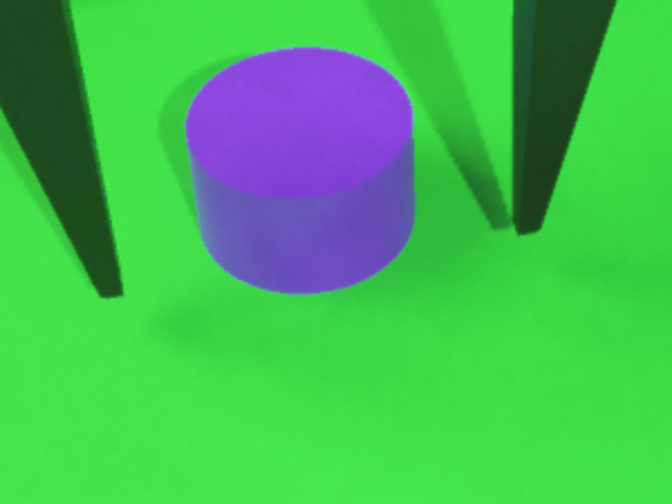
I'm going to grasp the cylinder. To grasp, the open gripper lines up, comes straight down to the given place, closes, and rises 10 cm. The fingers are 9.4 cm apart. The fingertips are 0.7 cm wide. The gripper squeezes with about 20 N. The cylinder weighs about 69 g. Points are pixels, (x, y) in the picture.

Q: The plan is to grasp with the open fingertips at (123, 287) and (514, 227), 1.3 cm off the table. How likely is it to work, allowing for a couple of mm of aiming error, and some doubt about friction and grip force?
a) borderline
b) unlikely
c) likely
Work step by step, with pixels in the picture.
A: Way in: clear.
The fingers overlap it by 2.0 cm from their tips.
They meet a corner or a slope.
That's too steep for friction to hold.
Answer: b
